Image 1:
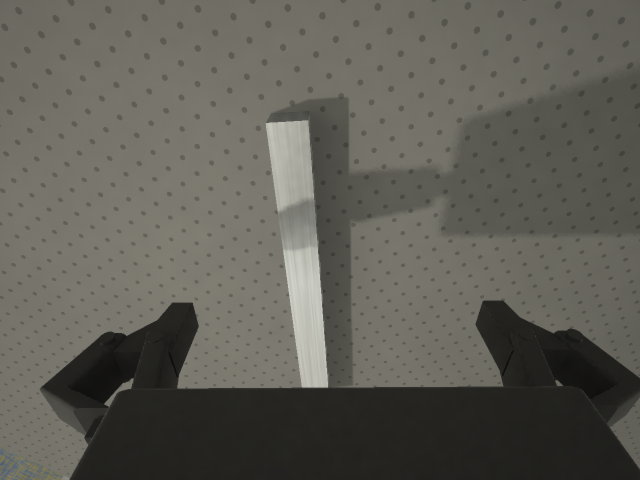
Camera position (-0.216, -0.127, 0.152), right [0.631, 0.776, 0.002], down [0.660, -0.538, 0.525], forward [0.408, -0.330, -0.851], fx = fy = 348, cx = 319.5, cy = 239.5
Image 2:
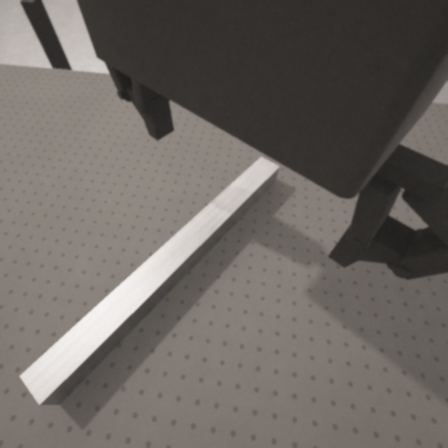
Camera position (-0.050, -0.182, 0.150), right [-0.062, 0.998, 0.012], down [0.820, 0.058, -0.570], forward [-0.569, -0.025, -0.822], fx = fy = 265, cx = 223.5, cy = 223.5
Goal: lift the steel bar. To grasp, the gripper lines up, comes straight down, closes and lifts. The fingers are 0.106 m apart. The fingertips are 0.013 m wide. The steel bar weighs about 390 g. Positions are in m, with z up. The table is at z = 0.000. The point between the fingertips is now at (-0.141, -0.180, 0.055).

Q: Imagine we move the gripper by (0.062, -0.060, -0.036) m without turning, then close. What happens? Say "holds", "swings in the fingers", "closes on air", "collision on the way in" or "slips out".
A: closes on air

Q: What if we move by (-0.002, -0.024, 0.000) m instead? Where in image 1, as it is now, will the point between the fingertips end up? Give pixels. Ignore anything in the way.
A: (286, 339)

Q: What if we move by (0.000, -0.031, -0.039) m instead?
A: (284, 287)
